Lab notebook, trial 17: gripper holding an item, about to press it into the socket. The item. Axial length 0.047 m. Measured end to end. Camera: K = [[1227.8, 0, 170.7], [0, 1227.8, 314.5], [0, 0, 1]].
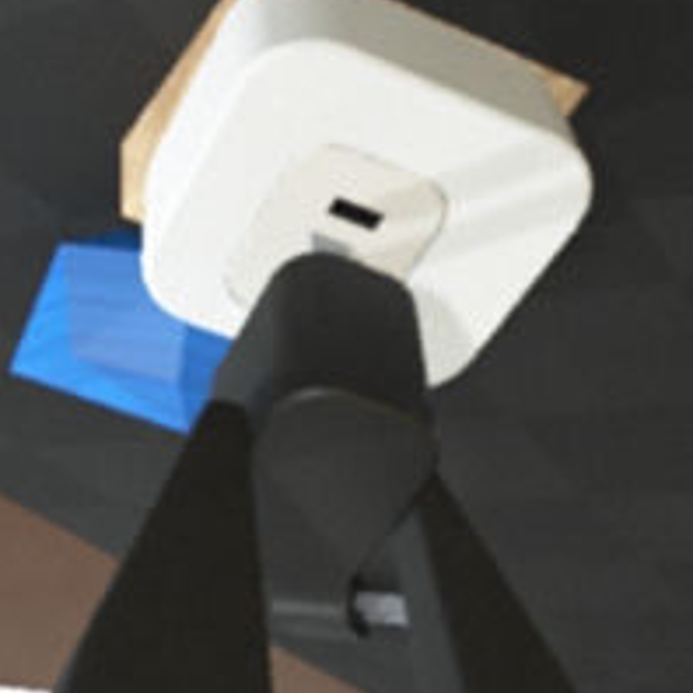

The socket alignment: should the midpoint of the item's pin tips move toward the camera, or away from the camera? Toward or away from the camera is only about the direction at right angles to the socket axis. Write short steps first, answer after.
Leading end at (308, 273), socket at (334, 247)
Gap along the axis ≈ 1.8 mm
Pushed straight in, it lands at (307, 265)
Its miss has a component of 14.5 px away from the camera
Scale that way ≈ 5.46 px/mm
Offset = 14.5 / 5.46 = 2.7 mm
So: toward
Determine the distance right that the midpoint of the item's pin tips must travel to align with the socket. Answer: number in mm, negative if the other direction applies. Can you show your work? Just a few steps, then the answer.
Leading end at (308, 273), socket at (334, 247)
Gap along the axis ≈ 1.8 mm
Pushed straight in, it lands at (307, 265)
Its miss has a component of 29.5 px left
Scale that way ≈ 6.84 px/mm
Offset = 29.5 / 6.84 = 4.3 mm
So: 4.3
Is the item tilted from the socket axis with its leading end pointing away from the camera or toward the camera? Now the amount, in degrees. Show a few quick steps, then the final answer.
Leading end at (308, 273)
30 mm back along its center line: (312, 403)
If it were straight, that would be at (325, 412)
The difference has a component of 10.6 px toward the camera
At about 5.72 px/mm, that's 10.6 / 5.72 = 1.9 mm
Its back end leans asin(1.9 / 30) = 4° that way, so its leading end points away from the camera
So: 4° away
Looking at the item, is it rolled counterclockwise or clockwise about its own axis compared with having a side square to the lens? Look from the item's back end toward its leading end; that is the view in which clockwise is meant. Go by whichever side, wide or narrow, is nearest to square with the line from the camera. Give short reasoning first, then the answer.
Across its leading end, its midline runs from (288, 265) to (327, 280)
Square to the camera, that would run from (286, 273) to (329, 272)
So it's rolled about 28° clockwise
So: clockwise
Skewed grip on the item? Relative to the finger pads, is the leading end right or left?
right
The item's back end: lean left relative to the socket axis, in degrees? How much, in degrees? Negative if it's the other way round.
3
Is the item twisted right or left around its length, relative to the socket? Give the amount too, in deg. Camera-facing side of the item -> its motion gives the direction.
1° left
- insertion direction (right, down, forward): [0.01, -0.62, 0.78]
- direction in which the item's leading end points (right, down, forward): [0.07, -0.58, 0.81]
